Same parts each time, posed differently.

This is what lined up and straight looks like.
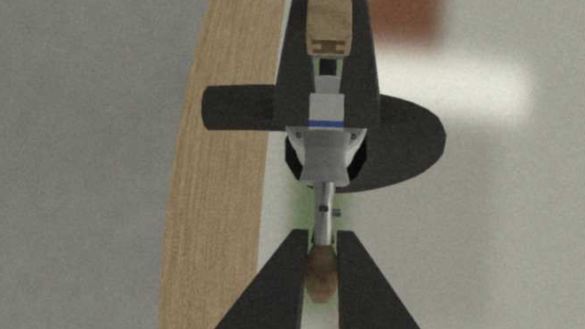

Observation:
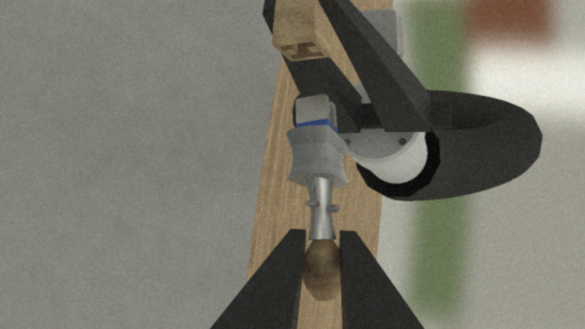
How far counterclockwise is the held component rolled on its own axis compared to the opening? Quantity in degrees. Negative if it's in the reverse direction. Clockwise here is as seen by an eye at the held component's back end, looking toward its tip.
-1
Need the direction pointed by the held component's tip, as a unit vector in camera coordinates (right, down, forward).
[-0.05, -0.99, 0.10]
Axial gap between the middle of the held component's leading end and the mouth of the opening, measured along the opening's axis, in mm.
13 mm
